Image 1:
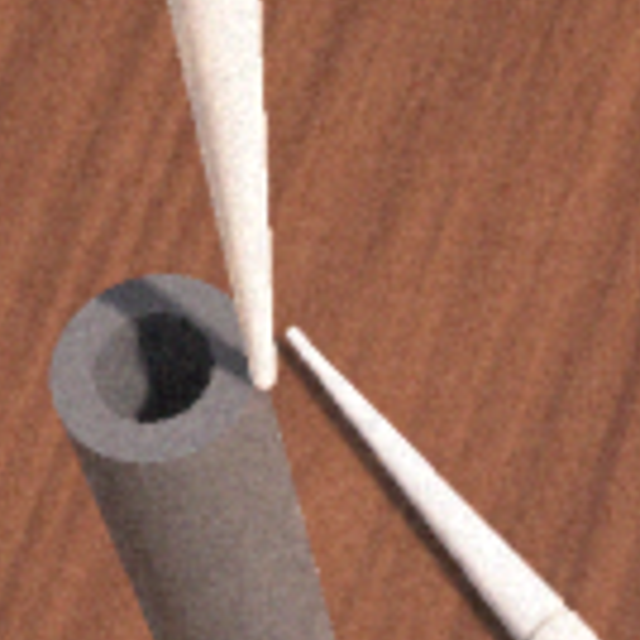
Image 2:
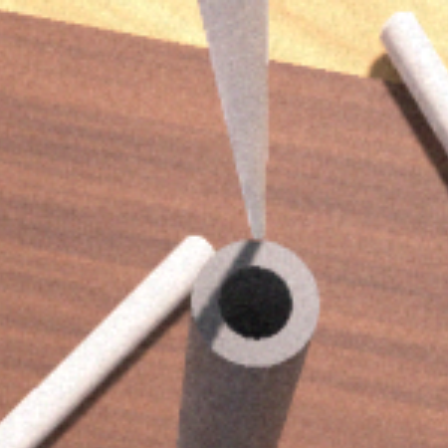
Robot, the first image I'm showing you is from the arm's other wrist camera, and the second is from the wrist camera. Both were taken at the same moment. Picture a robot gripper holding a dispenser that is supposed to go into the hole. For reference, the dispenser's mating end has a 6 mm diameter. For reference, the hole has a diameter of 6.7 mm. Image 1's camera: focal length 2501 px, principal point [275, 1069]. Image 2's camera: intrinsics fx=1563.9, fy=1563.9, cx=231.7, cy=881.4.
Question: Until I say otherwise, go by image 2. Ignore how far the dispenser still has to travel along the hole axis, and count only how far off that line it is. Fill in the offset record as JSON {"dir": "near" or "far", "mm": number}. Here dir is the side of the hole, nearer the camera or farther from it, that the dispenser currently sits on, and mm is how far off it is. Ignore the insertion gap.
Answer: {"dir": "far", "mm": 6.2}

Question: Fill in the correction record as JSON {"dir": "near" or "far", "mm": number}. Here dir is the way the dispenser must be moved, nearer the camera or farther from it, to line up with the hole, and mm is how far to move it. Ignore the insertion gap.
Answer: {"dir": "near", "mm": 6.2}

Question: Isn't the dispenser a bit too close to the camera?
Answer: No

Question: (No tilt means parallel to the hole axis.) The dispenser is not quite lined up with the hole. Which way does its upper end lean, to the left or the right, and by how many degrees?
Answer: To the left, 8°
